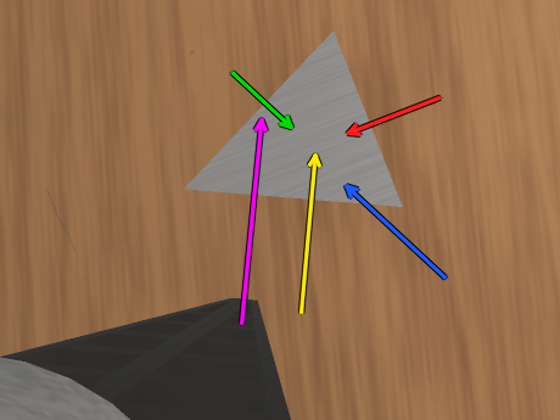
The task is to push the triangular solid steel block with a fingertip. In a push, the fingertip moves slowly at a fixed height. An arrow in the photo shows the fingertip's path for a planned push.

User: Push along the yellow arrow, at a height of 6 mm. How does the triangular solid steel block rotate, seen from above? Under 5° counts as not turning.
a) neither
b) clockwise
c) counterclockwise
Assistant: a
